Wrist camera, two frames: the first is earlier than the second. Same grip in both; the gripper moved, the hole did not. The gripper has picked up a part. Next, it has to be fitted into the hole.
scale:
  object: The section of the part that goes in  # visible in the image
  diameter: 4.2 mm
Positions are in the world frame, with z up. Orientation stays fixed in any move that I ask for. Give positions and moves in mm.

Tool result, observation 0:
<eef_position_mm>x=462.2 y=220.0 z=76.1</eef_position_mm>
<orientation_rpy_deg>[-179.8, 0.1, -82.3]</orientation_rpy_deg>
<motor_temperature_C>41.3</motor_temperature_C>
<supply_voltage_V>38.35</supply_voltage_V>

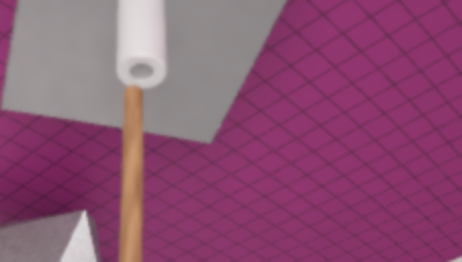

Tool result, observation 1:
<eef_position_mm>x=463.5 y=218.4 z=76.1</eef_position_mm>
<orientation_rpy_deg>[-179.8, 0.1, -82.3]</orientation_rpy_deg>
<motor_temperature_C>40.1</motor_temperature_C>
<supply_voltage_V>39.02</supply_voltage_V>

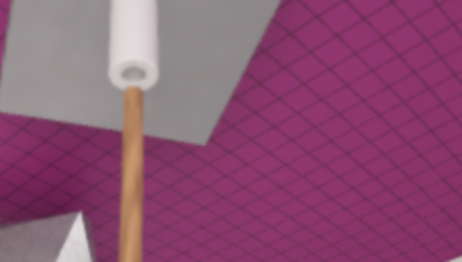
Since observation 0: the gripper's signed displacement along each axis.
x=1.3 y=-1.6 z=0.0
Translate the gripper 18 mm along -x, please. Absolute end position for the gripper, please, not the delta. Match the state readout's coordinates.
x=445.5 y=218.4 z=76.1
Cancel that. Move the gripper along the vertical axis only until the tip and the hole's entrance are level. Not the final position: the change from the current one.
x=0.0 y=0.0 z=-3.2
